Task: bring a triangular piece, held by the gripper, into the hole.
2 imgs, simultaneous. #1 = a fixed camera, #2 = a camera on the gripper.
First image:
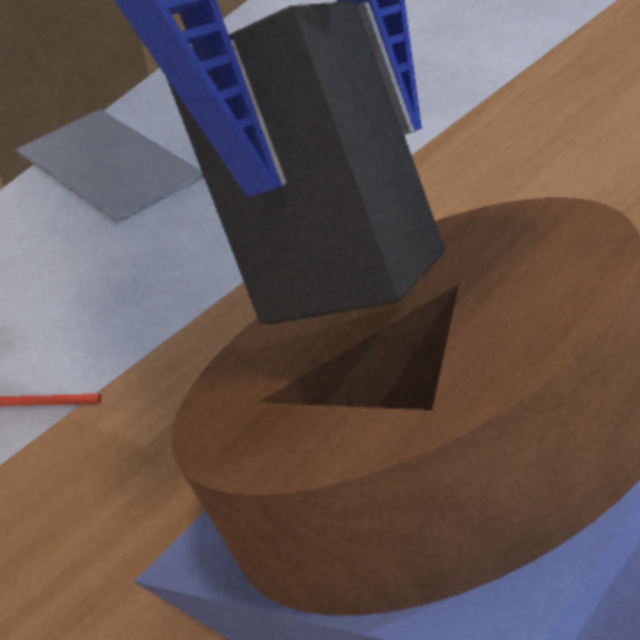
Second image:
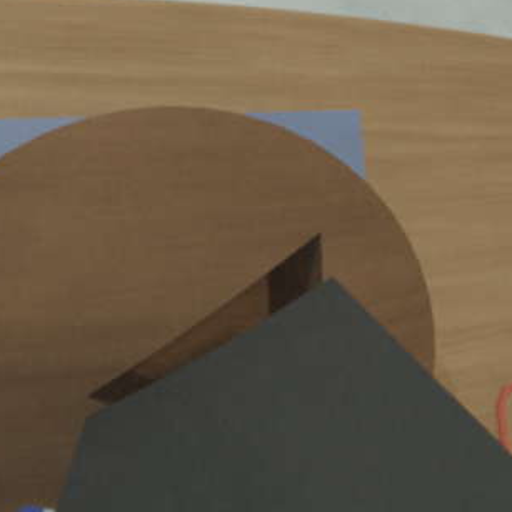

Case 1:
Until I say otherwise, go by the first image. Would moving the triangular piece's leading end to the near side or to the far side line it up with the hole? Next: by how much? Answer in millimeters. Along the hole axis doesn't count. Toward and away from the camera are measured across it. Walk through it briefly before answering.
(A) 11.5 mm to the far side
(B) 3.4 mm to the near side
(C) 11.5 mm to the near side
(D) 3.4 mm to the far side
The first image: leading end at [369, 293], hole at [381, 362]
The second image: leading end at [248, 409], hole at [251, 376]
Let g be the gap along the axis, d the offset away from the first image's camera, and s the offset to the right in the first image
s ≈ 3.9 mm
In the first image it looks 13.3 mm out along the axis: 0.91 g + 0.41 d = 13.3
In the second image it looks -4.1 mm across the axis (right is positive): -0.98 d - 0.2 s = -4.1
Solving: g = 13.1 mm, d = 3.4 mm
Answer: B
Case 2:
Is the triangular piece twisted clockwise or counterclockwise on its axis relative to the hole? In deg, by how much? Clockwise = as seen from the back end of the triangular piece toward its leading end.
0°
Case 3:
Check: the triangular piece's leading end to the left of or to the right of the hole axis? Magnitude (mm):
3.9 mm right
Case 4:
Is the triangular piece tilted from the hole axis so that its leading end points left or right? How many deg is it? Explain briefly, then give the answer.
Leading end at [369, 293]
50 mm back along its center line: [281, 53]
If it were straight, that would be at [255, 68]
The difference has a component of 30.3 px right
At about 5.29 px/mm, that's 30.3 / 5.29 = 5.7 mm
Its back end leans asin(5.7 / 50) = 7° that way, so its leading end points left
Answer: 7° left
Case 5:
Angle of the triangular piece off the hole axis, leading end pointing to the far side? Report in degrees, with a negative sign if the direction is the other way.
-13
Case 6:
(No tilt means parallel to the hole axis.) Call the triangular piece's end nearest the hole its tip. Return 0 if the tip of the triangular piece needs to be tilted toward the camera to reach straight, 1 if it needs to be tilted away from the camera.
1
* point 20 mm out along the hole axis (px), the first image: [339, 278]
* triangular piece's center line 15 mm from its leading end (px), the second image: [261, 465]
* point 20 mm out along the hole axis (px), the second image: [298, 419]
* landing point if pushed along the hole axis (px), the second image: [223, 381]
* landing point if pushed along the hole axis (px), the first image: [395, 347]
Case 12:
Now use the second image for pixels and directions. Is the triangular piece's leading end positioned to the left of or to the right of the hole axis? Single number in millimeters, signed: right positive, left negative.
-5.1
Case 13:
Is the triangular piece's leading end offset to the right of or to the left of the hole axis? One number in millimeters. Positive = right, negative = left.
-5.1
